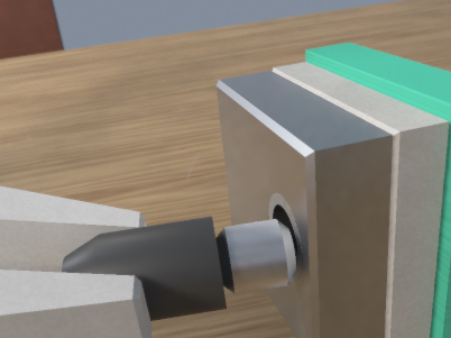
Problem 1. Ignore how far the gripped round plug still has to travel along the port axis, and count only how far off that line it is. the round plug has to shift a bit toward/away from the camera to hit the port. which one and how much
away, 4.9 mm
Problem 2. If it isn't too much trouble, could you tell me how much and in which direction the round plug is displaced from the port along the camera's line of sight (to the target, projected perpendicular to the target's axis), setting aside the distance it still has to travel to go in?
4.9 mm toward the camera
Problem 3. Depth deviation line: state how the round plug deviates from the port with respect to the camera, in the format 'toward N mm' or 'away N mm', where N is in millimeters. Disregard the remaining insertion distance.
toward 4.9 mm
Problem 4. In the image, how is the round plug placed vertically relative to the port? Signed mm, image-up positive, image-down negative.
-2.8 mm
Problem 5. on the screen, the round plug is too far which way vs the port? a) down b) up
a
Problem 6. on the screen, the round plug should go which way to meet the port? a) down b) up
b
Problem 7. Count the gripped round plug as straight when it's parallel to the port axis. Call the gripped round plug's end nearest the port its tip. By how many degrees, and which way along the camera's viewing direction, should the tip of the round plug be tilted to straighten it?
9° away from the camera
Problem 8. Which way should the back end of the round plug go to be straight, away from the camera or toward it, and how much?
Toward the camera, 9 degrees.
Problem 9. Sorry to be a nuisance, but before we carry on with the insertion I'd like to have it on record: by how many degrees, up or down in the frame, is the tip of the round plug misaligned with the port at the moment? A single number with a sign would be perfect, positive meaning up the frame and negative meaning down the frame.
-4°
